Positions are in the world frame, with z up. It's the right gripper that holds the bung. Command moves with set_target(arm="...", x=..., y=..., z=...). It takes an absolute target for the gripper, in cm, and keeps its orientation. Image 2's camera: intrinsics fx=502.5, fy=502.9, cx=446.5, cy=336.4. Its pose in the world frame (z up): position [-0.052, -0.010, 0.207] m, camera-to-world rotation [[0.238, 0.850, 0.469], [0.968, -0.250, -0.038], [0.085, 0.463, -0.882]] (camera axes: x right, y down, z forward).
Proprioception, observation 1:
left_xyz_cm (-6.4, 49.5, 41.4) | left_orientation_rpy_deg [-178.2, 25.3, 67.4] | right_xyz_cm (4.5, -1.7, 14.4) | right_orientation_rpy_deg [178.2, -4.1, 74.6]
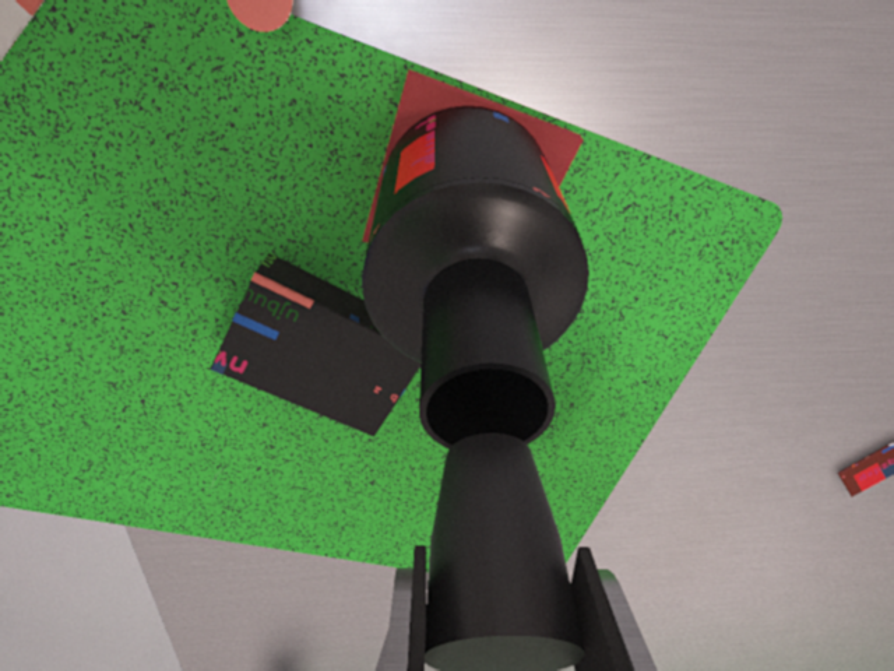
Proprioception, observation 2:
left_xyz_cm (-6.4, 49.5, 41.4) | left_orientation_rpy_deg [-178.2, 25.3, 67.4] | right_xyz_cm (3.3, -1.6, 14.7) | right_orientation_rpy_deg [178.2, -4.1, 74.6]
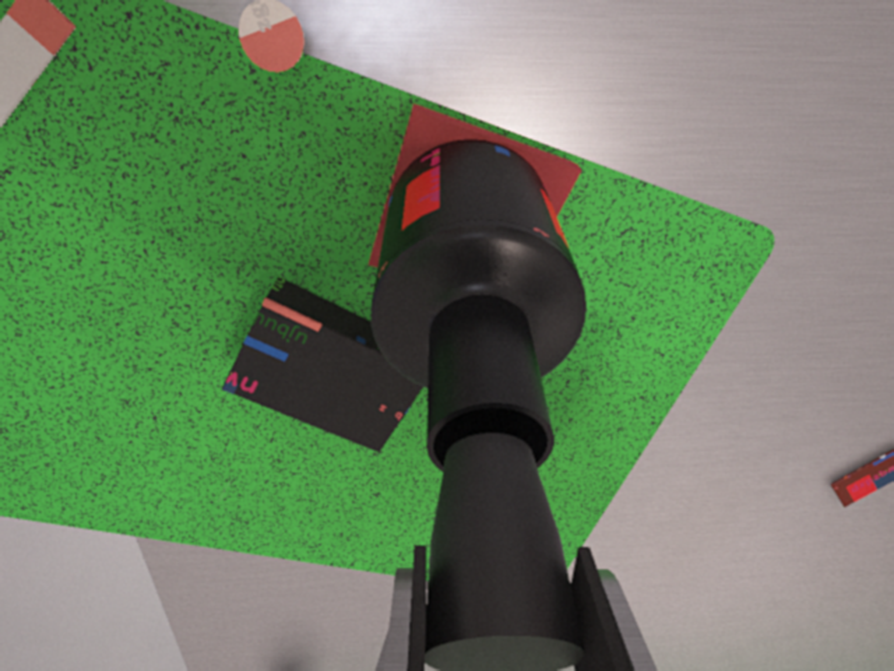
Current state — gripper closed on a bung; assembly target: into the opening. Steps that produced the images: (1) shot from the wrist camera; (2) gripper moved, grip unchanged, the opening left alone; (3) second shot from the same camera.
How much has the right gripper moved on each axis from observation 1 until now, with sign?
(-1.2, 0.1, 0.3)
